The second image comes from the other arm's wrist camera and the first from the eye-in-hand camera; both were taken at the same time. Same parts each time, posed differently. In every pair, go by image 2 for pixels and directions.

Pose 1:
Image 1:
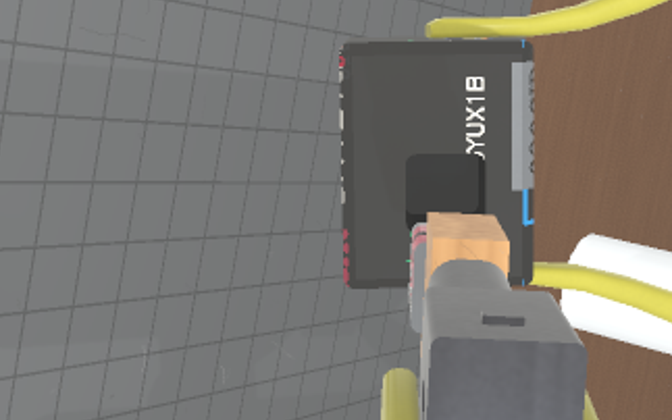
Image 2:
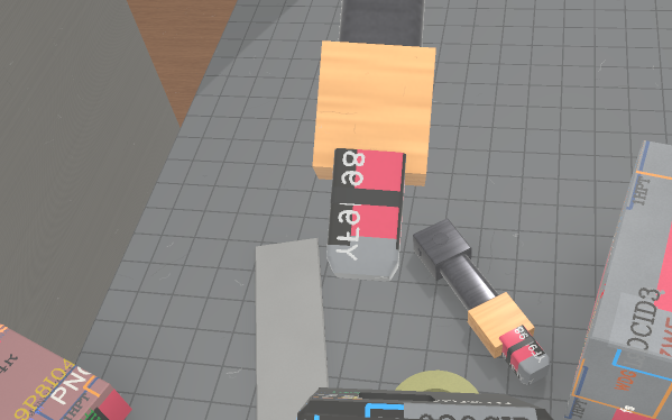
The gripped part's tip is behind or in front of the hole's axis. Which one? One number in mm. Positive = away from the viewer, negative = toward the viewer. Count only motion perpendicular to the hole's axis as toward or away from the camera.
0.0
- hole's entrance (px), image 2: [396, 396]
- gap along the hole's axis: 20.9 mm

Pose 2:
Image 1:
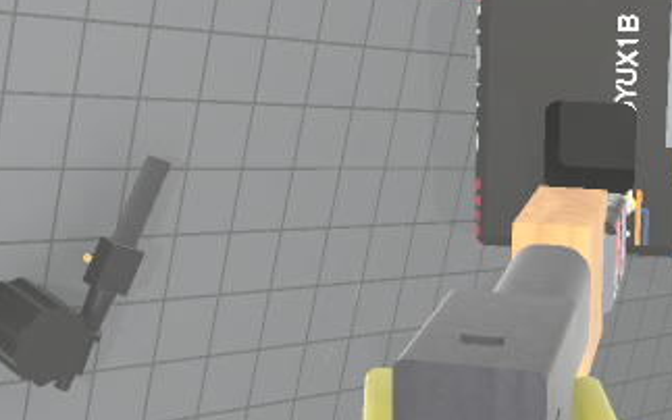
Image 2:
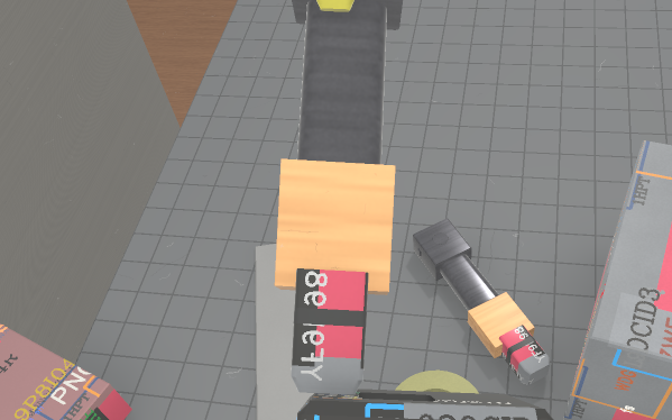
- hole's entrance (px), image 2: [396, 396]
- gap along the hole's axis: 0.4 mm

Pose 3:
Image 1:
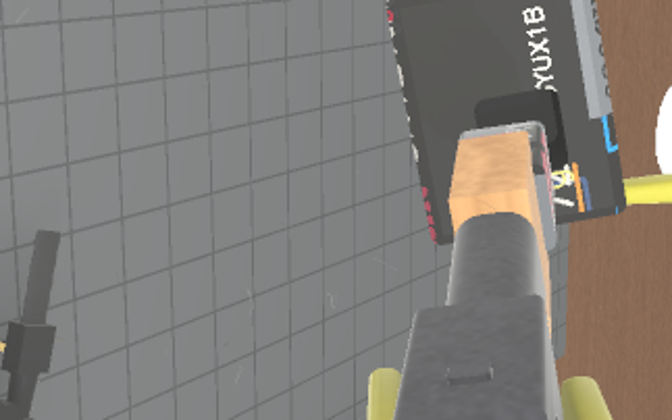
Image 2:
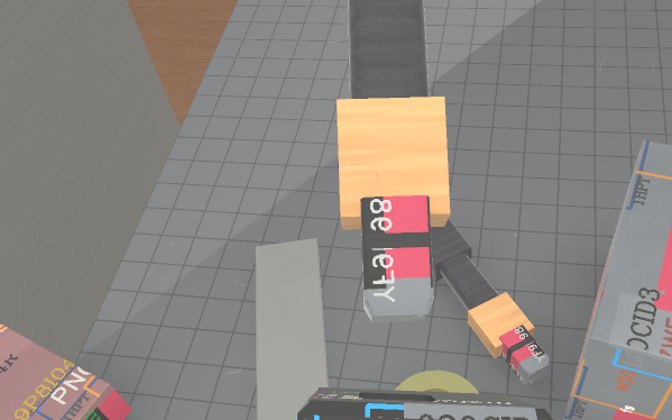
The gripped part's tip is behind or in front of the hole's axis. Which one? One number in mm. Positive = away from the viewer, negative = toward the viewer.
3.1
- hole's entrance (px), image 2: [396, 396]
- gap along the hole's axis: 14.0 mm

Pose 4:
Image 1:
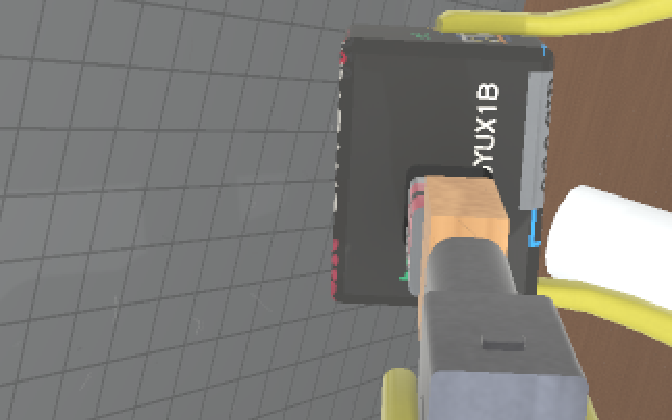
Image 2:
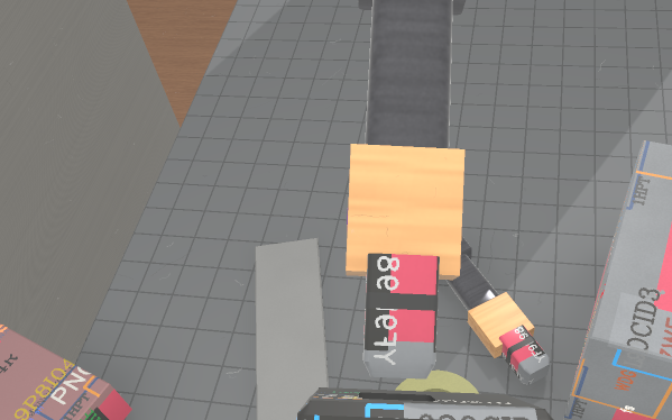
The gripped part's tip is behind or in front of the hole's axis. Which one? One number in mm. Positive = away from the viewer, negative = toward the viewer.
0.0
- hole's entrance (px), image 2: [396, 396]
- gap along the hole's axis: 3.6 mm

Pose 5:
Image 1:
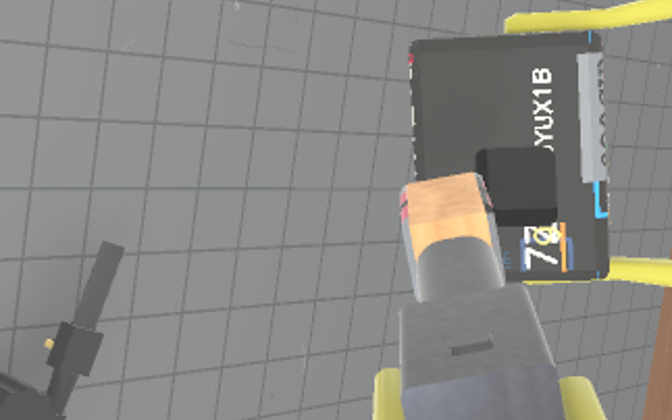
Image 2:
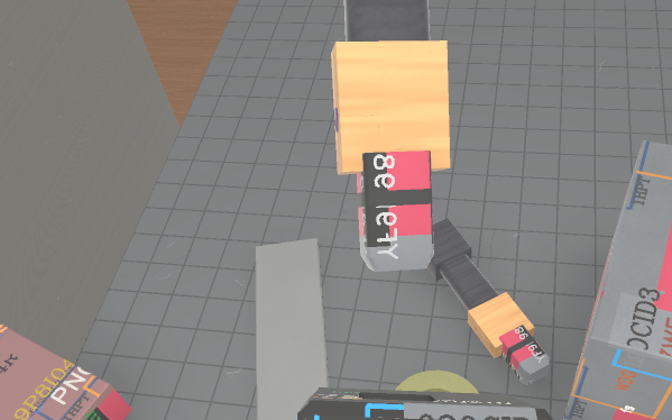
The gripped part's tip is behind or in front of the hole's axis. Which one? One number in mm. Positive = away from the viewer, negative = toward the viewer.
8.3
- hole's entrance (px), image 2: [396, 396]
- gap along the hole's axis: 23.6 mm

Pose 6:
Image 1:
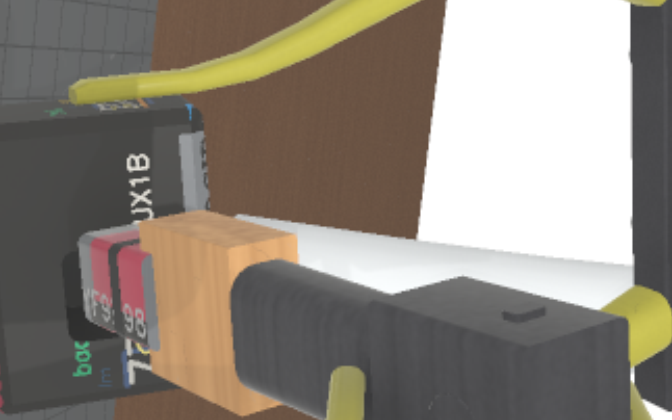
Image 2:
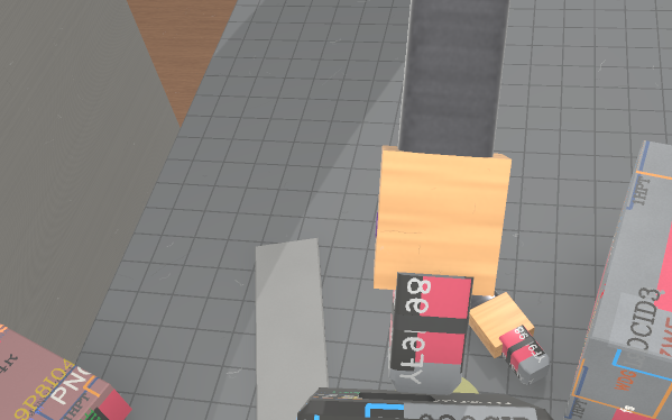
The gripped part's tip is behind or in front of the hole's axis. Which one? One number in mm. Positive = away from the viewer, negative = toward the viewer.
0.0
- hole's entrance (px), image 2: [396, 396]
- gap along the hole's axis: 2.8 mm
